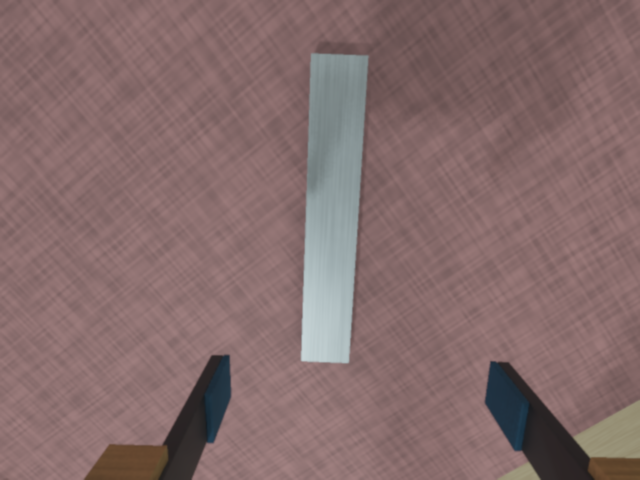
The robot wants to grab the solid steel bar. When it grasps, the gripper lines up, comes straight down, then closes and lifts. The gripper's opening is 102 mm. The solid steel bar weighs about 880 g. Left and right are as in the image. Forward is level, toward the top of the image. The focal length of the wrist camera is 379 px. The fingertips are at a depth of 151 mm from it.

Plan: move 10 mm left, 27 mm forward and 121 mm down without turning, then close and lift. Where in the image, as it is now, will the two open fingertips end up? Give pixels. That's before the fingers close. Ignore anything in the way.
(256, 239) and (403, 242)

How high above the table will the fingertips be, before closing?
8 mm

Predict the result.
It's held firmly, and lifts cleanly.

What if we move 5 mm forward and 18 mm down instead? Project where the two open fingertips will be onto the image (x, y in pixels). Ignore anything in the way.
(240, 341) and (471, 347)

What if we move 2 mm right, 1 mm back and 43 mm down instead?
(254, 328) and (454, 332)

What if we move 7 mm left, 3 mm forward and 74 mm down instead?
(249, 296) and (423, 300)

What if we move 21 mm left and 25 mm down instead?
(198, 343) and (417, 348)

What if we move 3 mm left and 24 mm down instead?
(237, 344) and (458, 349)

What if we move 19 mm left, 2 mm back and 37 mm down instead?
(210, 335) and (417, 340)

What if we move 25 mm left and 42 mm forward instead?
(157, 275) and (430, 281)

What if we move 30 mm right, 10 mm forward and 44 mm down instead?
(311, 307) and (513, 312)
